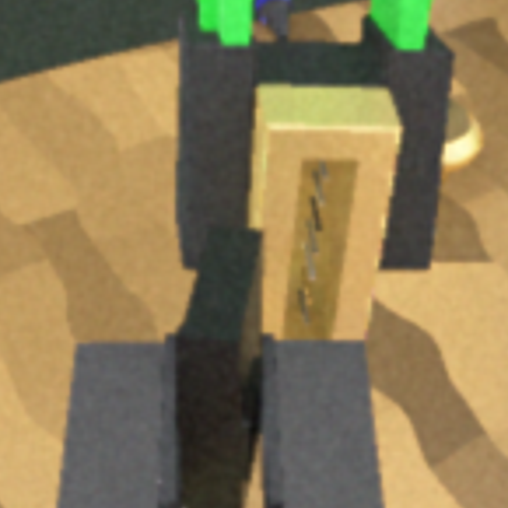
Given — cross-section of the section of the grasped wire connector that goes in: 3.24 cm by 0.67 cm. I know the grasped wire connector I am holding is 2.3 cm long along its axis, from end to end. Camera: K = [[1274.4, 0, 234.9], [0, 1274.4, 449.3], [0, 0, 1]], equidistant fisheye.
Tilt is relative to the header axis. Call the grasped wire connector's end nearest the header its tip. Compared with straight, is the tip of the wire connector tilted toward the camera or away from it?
The tip is tilted 4° away from the camera.
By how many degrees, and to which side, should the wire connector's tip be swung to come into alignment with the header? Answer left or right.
12 degrees, left
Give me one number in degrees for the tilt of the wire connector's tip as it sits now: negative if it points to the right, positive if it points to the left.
-12°
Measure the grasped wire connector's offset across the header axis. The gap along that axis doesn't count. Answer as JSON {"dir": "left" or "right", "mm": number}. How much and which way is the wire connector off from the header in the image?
{"dir": "left", "mm": 12}
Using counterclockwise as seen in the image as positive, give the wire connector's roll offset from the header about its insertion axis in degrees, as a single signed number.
4
